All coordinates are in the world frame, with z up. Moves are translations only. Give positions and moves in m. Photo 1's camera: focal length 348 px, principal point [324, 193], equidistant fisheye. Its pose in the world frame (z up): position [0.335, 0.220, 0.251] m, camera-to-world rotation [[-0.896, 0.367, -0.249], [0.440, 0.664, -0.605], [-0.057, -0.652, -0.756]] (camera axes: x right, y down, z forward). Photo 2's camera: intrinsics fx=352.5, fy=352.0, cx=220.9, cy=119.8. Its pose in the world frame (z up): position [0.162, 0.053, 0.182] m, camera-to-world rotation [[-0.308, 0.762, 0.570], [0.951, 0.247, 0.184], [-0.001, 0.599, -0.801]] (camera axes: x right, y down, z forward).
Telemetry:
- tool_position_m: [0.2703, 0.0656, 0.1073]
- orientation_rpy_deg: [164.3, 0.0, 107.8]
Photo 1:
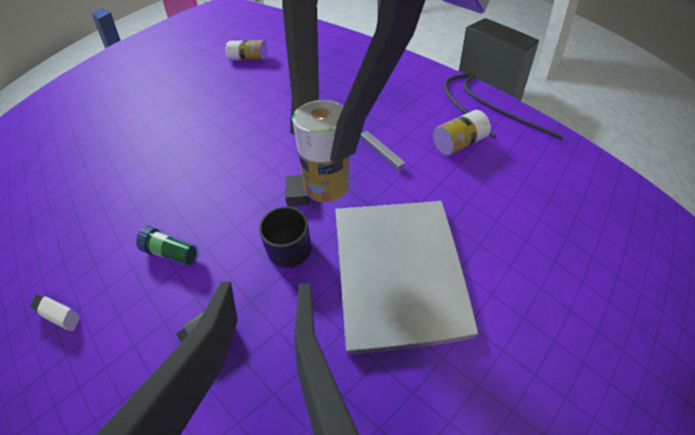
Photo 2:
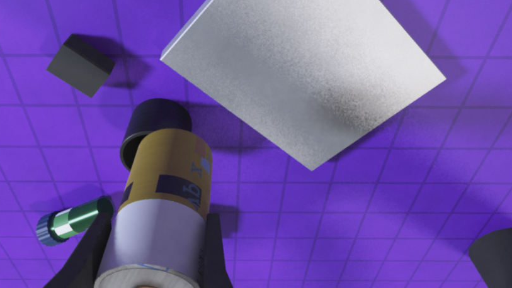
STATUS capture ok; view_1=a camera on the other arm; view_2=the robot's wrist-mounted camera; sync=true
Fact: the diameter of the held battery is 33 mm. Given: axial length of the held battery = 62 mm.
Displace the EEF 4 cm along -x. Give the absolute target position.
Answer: [0.2303, 0.0656, 0.1073]

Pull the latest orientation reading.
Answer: [164.3, 0.0, 107.8]
